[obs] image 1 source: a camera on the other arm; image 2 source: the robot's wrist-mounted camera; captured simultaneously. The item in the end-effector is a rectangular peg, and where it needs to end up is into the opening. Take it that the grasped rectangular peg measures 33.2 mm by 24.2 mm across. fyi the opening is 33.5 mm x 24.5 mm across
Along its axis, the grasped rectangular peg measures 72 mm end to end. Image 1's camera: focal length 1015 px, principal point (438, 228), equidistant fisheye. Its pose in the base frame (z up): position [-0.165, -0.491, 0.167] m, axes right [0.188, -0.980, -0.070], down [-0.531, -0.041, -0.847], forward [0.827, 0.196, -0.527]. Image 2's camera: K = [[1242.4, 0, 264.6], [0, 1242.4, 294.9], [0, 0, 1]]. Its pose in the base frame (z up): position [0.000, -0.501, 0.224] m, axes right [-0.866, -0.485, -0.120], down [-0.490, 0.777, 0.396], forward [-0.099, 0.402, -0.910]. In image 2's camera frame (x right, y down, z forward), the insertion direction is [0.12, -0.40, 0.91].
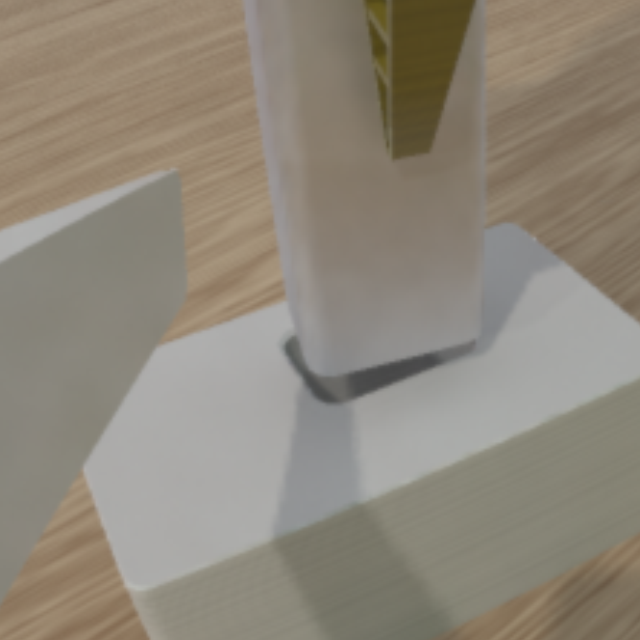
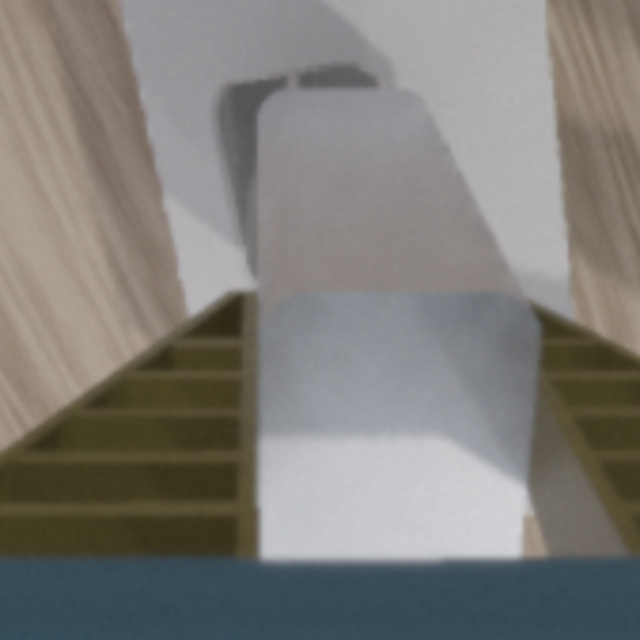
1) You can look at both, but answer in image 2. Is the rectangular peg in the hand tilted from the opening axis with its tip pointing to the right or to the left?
Left

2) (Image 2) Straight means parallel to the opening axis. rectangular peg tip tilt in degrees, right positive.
-7

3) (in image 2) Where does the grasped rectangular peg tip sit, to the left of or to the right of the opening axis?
Right

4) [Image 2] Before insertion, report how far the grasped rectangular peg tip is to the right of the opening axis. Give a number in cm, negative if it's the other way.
+0.5

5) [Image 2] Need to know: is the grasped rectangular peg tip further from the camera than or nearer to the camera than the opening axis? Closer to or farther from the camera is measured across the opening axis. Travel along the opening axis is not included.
Nearer

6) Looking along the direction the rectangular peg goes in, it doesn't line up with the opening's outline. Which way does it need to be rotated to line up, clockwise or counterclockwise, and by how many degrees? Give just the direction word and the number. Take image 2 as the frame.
counterclockwise 10

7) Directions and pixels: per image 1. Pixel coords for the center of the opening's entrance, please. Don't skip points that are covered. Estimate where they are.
(378, 340)

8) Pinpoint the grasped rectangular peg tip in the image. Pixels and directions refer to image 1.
(383, 314)

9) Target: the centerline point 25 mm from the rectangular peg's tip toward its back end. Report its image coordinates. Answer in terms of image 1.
(375, 206)

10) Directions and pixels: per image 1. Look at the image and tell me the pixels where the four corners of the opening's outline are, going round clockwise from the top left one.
(276, 336), (424, 282), (484, 343), (324, 407)

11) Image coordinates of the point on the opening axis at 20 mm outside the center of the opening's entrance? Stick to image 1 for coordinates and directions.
(366, 254)

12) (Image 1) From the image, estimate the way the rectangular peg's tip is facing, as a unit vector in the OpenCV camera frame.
[0.02, 0.78, 0.63]

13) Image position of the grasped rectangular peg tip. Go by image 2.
(342, 203)

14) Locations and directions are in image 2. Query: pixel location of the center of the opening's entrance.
(311, 184)

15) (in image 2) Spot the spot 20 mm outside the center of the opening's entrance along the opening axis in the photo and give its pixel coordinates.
(298, 231)

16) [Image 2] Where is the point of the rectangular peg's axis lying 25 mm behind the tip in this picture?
(355, 267)

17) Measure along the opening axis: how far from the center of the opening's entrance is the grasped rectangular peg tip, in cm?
1.0 cm

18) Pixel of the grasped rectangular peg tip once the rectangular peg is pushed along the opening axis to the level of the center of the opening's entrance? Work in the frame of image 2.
(346, 181)

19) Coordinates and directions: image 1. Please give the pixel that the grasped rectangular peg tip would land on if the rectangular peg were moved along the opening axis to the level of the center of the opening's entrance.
(389, 355)
